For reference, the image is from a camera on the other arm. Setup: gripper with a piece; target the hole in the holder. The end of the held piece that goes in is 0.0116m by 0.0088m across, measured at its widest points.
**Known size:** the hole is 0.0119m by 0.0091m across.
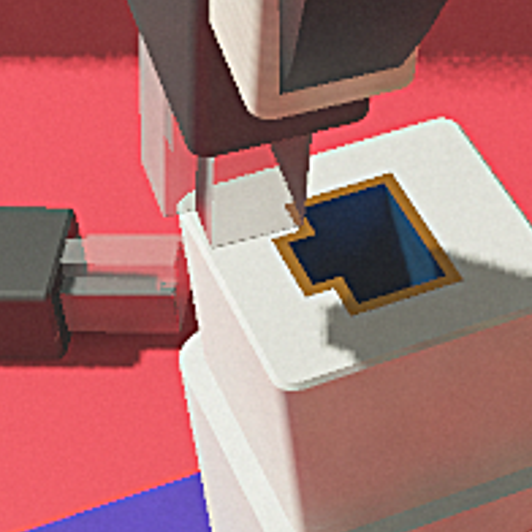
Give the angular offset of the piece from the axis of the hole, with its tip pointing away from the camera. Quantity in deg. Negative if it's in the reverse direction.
16
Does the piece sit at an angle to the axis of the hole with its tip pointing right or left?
left
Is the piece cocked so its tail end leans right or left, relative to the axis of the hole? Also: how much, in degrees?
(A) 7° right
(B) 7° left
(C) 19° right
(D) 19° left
A
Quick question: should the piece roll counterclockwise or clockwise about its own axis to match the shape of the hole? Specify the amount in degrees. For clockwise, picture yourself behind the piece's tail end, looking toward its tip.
counterclockwise, 1°
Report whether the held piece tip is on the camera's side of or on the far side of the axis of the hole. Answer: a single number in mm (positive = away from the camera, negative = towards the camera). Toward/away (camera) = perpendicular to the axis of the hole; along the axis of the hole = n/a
-2.6
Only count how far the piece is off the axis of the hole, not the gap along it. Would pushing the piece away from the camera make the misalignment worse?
No
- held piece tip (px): (229, 172)
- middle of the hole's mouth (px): (371, 242)
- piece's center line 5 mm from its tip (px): (231, 128)
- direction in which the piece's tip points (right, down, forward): [-0.15, 0.49, 0.86]
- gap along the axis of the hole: 9.9 mm
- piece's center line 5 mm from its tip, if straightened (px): (220, 114)
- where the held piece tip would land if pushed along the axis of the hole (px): (246, 280)
